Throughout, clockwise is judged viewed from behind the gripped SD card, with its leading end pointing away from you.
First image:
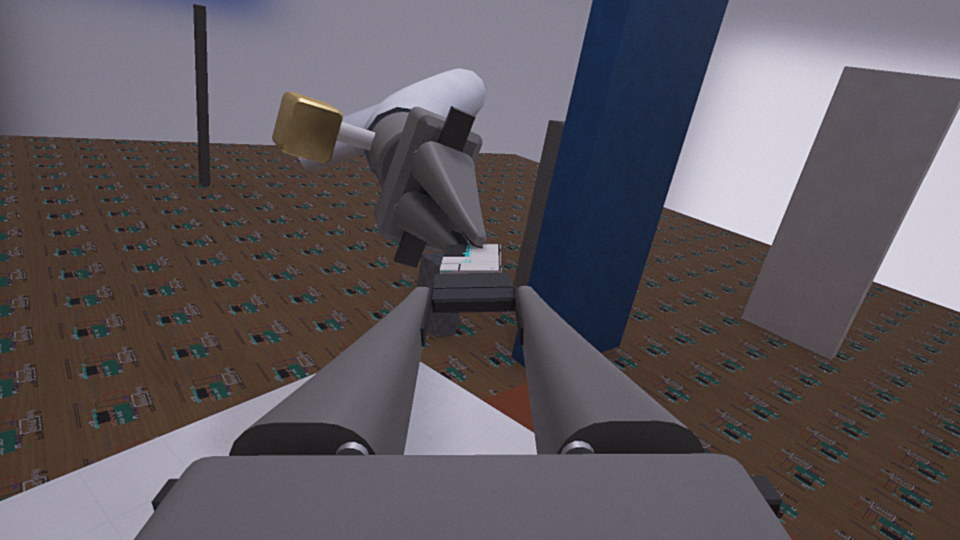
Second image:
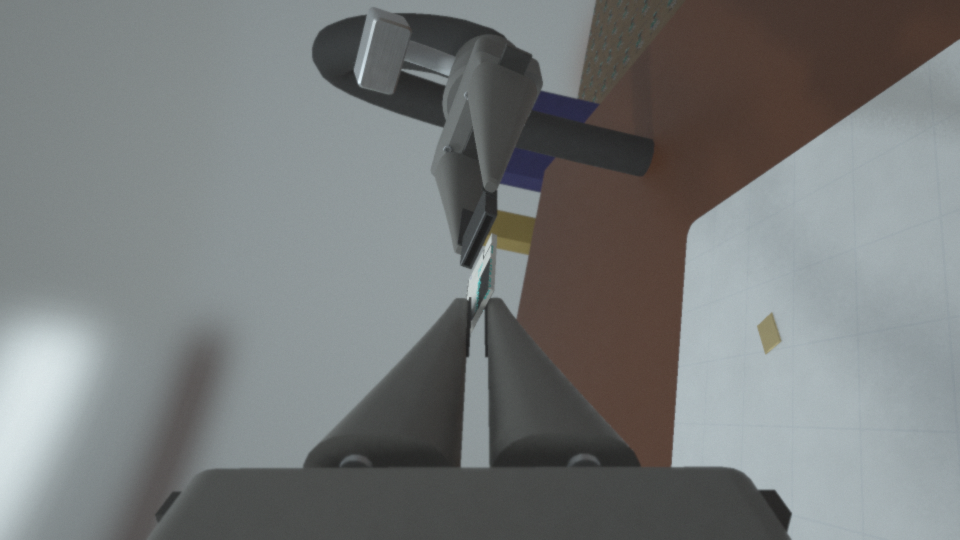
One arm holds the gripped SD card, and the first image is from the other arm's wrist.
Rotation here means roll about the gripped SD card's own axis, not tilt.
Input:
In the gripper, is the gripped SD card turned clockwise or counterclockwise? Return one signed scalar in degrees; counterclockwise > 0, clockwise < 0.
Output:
-22
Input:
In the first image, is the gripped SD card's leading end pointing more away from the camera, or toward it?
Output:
Toward
